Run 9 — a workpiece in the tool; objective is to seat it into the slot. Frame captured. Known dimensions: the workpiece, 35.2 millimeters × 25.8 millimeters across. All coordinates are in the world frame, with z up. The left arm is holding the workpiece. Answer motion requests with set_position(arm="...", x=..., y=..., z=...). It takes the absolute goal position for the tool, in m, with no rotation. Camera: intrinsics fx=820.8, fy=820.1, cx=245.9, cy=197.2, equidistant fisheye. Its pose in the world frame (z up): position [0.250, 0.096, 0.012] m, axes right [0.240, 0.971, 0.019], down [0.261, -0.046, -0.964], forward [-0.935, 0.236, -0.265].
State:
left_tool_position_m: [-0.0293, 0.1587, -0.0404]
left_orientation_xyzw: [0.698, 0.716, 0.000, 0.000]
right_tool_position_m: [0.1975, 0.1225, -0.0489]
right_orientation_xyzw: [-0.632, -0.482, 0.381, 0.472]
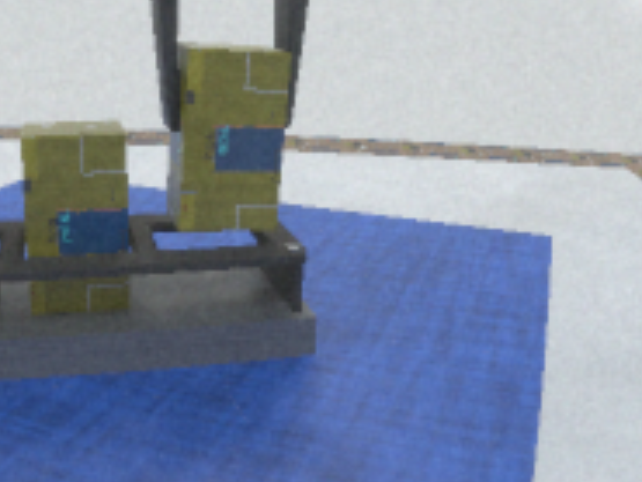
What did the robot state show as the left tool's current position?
[-0.0293, 0.1587, -0.0404]

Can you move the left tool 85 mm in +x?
set_position(arm="left", x=0.0557, y=0.1587, z=-0.0404)
